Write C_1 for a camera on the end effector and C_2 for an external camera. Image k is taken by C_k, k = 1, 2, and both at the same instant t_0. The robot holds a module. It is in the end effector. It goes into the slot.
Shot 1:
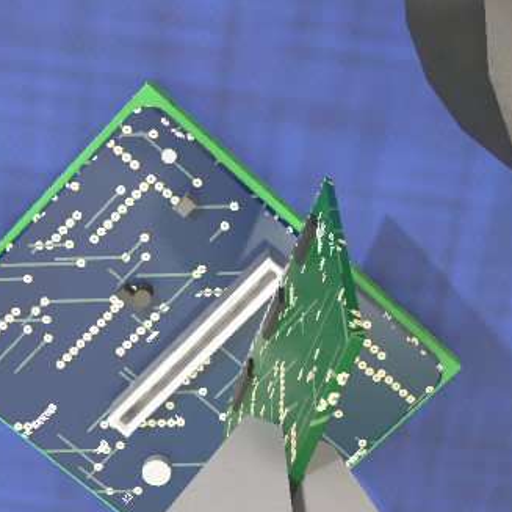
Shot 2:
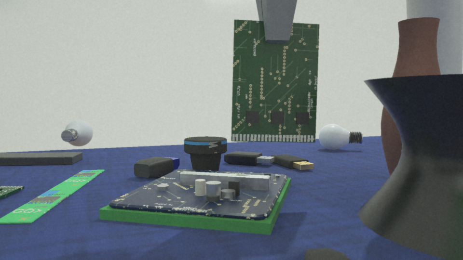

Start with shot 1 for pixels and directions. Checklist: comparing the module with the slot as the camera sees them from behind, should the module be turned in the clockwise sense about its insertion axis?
Yes

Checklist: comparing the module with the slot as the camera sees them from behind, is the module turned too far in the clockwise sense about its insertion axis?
No

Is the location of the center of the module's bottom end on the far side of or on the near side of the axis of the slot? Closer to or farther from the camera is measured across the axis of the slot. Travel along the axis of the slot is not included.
near side

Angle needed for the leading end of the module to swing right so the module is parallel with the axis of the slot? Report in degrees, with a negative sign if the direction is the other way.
-2

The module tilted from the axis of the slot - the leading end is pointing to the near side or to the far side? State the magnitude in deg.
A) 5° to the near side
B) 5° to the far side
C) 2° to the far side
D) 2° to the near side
C

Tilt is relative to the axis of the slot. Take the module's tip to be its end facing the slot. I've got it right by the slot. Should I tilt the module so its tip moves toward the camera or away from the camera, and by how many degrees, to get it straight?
Tip toward the camera, 2°
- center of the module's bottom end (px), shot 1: (278, 293)
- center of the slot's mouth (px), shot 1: (196, 350)
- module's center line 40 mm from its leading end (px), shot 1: (275, 405)
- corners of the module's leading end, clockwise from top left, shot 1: (323, 178), (331, 181), (236, 401), (228, 398)
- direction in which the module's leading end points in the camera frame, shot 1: [0.02, -0.19, 0.98]
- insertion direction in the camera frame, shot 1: [0.00, -0.23, 0.97]
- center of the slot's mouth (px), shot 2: (224, 174)
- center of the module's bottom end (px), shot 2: (273, 141)
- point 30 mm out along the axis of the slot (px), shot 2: (224, 121)
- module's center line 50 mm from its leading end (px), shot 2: (276, 50)
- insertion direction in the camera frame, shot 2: [0.00, 1.00, 0.08]
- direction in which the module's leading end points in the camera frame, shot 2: [-0.02, 1.00, 0.05]
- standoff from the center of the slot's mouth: 19 mm
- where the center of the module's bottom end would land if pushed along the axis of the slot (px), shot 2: (273, 175)
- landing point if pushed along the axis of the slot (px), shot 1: (277, 254)

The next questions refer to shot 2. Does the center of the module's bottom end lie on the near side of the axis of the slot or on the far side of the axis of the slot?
near side
